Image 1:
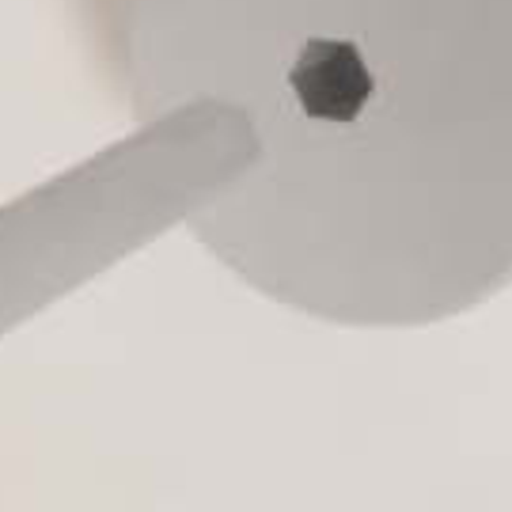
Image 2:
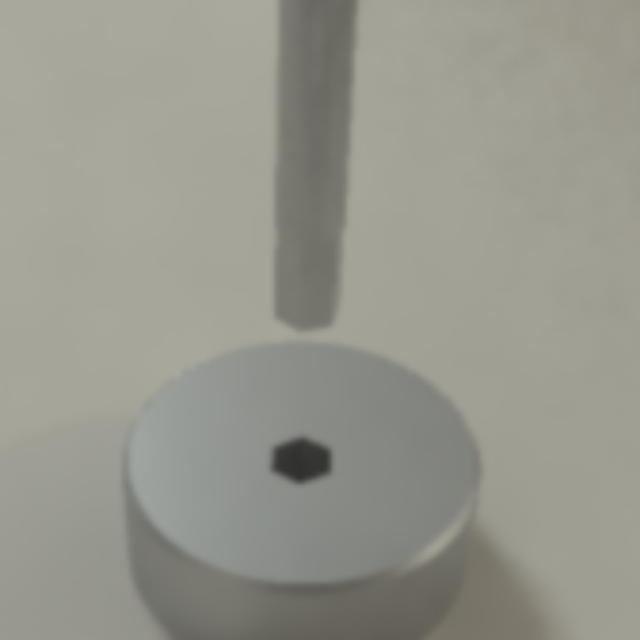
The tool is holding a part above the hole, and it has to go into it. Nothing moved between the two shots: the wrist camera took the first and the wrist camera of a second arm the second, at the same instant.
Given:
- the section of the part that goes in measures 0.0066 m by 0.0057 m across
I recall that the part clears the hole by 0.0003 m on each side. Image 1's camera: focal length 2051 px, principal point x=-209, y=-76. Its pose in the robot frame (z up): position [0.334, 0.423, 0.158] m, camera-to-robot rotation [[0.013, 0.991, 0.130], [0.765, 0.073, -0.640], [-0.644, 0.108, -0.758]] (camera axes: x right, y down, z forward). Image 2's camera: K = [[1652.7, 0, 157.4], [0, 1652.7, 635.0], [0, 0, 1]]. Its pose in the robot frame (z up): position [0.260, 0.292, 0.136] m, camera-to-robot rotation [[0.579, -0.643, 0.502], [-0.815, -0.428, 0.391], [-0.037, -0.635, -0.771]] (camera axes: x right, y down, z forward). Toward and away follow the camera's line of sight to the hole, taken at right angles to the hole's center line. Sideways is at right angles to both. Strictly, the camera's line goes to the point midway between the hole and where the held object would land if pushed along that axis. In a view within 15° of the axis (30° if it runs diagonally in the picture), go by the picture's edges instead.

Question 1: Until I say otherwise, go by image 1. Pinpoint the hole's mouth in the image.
x=330, y=80
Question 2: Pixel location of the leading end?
x=222, y=138
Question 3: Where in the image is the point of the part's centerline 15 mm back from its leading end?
x=119, y=199
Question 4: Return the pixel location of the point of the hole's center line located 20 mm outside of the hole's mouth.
x=202, y=128
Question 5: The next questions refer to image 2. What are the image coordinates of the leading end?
x=306, y=315
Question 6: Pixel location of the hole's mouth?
x=301, y=460
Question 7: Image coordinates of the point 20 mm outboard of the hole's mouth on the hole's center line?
x=307, y=308
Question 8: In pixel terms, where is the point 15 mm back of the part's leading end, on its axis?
x=311, y=175
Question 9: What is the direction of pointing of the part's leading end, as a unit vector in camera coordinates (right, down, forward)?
[0.03, 0.70, 0.71]
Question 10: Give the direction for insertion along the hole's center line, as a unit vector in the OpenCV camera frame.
[0.04, 0.64, 0.77]
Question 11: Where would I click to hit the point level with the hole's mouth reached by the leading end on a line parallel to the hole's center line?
x=301, y=452
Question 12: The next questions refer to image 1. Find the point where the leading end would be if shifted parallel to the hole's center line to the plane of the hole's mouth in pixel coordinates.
x=338, y=93
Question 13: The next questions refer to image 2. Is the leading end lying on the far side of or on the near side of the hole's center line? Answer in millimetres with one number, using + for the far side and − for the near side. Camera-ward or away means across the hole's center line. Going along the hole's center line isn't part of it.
1.2
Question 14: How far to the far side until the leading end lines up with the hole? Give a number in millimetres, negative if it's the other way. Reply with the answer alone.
-1.2
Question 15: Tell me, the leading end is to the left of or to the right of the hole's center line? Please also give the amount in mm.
0.1 mm left
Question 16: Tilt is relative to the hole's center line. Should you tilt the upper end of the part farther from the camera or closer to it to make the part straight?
closer
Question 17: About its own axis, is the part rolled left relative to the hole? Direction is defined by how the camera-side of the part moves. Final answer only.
yes
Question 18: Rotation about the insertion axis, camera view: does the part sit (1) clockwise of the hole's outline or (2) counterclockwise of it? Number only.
1
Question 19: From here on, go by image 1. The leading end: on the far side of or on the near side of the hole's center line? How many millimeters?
0.2 mm to the near side
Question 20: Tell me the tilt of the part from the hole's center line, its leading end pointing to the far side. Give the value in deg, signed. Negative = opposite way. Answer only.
1
